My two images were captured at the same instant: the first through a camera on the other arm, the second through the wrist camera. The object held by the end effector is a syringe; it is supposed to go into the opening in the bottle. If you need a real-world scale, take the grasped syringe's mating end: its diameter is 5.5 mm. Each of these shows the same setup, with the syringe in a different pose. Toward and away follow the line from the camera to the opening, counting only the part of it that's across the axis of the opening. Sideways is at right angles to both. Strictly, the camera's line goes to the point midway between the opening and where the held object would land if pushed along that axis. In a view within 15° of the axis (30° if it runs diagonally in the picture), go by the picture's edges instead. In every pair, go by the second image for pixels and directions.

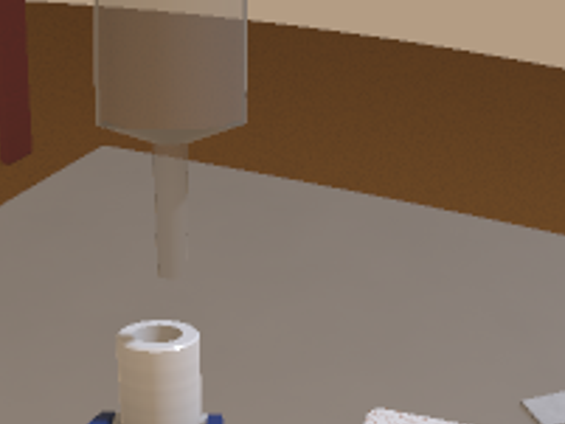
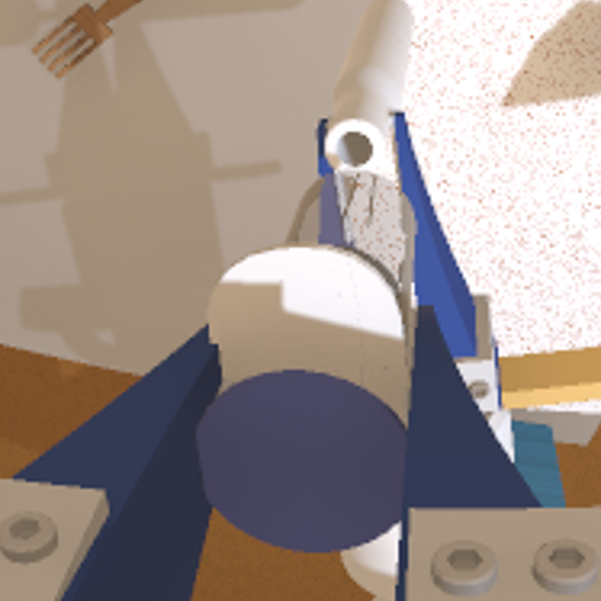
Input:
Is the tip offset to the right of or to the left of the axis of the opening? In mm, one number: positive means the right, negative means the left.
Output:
3.9
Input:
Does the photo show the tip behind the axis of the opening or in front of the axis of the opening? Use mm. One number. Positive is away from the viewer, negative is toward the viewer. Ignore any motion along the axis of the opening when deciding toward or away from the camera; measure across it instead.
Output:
1.9

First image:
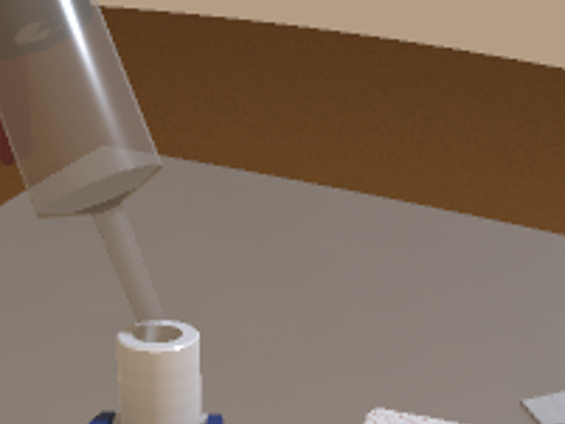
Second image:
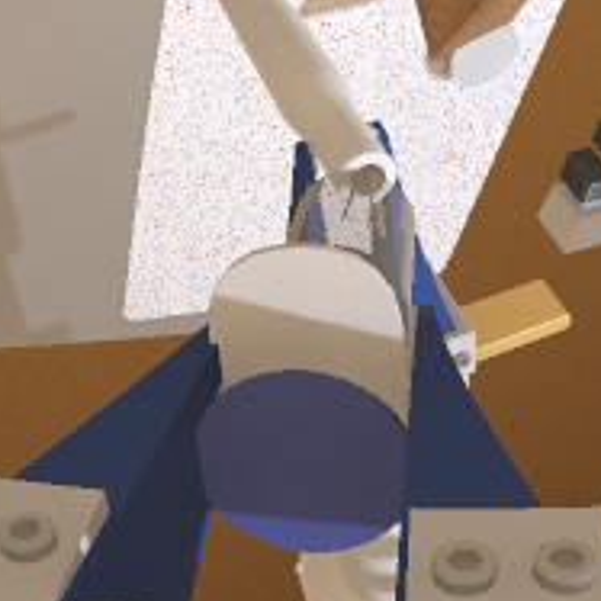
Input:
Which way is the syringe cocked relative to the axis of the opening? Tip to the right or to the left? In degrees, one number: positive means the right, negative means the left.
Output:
15
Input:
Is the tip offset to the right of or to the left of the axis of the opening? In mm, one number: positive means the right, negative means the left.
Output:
-0.3
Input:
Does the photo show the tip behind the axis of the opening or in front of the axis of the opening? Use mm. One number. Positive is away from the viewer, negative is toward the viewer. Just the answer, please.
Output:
-1.4

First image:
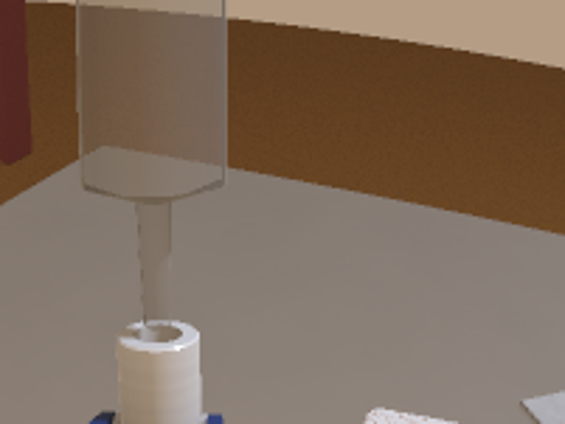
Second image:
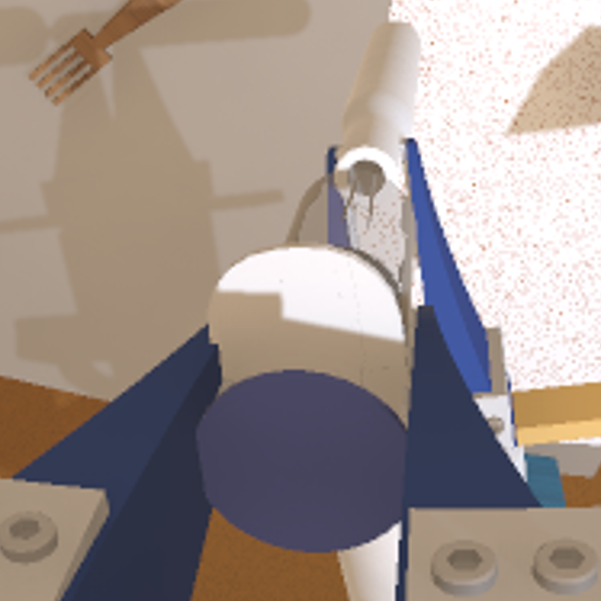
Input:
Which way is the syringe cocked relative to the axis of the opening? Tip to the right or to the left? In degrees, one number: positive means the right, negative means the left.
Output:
0
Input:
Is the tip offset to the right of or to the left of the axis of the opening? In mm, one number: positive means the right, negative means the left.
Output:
0.0
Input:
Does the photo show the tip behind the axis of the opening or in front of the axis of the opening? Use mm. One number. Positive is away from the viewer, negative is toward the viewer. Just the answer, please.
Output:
0.0

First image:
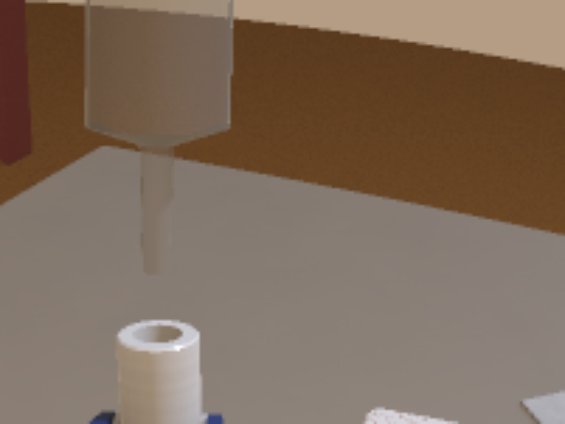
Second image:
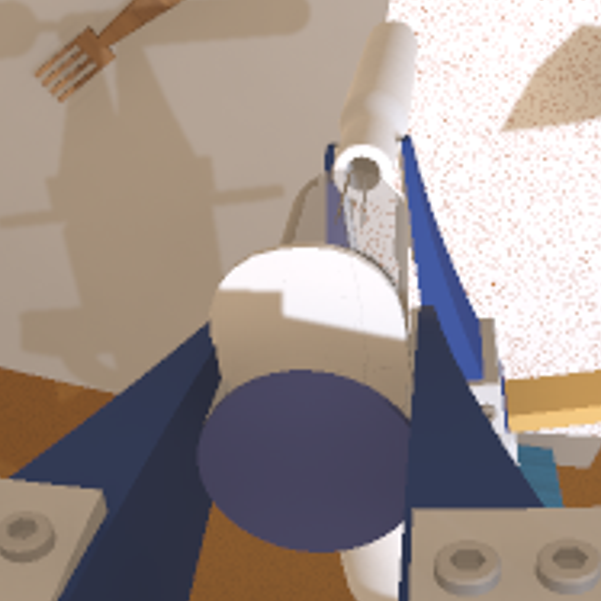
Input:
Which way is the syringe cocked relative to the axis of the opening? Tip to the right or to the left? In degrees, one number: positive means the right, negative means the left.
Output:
-1
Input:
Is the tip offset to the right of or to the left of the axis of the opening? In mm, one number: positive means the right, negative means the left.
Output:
-1.0
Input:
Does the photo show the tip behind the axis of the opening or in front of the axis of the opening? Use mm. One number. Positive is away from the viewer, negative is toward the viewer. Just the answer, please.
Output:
-2.2
